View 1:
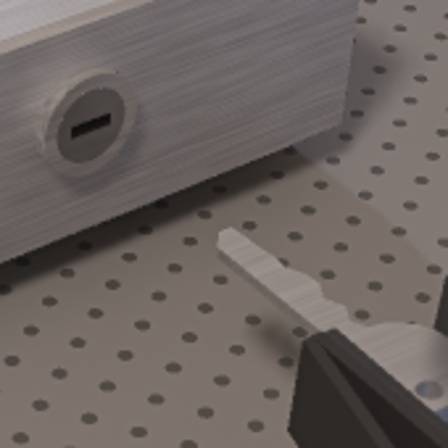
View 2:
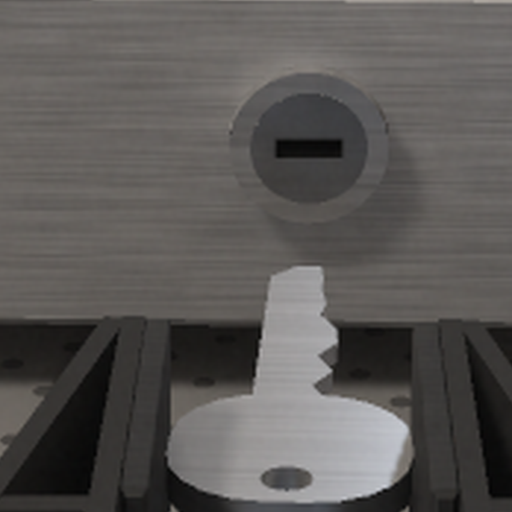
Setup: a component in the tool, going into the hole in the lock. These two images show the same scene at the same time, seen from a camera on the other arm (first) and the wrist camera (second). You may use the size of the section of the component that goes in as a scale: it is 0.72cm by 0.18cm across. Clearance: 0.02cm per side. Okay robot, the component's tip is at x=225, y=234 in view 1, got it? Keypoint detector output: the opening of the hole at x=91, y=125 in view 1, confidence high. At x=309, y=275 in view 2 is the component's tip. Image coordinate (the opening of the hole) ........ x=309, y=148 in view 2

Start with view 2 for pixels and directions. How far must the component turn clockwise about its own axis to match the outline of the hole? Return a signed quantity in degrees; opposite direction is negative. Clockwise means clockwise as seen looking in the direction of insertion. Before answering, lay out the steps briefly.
Across its tip, its midline runs from x=298, y=274 to x=321, y=275
Matched to the hole, that would run from x=298, y=274 to x=321, y=275
So it's rolled about 0°
Answer: 0
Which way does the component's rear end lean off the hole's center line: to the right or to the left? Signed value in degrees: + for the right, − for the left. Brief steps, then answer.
Tip at x=309, y=275
30 mm back along its center line: x=296, y=405
If it were straight, that would be at x=310, y=425
The difference has a component of 14.6 px to the left
At about 12.06 px/mm, that's 14.6 / 12.06 = 1.2 mm
Its rear end leans asin(1.2 / 30) = 2° that way, so its tip points to the right
Answer: -2
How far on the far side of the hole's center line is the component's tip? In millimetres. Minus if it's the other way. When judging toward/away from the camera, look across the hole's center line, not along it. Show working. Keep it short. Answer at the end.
View 2: tip at x=309, y=275, hole at x=309, y=148
View 1: tip at x=225, y=234, hole at x=91, y=125
Let g be the gap along the axis, d the offset away from view 2's camera, and s the offset to the right in view 2
s ≈ 0.0 mm
In view 2 it looks 12.2 mm out along the axis: 0.36 g + 0.93 d = 12.2
In view 1 it looks 25.5 mm out along the axis: 0.74 g + 0.51 d + 0.44 s = 25.5
Solving: g = 34.7 mm, d = -0.3 mm
Answer: -0.3
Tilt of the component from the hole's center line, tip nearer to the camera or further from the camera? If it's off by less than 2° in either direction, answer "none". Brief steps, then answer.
Tip at x=309, y=275
30 mm back along its center line: x=296, y=405
If it were straight, that would be at x=310, y=425
The difference has a component of 19.1 px nearer to the camera
At about 11.02 px/mm, that's 19.1 / 11.02 = 1.7 mm
Its rear end leans asin(1.7 / 30) = 3° that way, so its tip points further from the camera
Answer: Further
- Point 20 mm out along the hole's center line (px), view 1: x=166, y=187
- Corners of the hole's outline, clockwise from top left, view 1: x=71, y=127, x=111, y=112, x=110, y=124, x=71, y=139
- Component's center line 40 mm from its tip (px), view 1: x=398, y=374
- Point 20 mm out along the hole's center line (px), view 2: x=309, y=217
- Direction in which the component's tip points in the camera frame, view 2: [0.03, -0.15, 0.99]
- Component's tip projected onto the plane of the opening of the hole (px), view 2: x=309, y=147
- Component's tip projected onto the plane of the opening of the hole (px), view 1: x=91, y=124
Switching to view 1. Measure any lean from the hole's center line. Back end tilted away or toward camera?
toward
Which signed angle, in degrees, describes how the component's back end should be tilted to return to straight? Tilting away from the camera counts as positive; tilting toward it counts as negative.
+4°
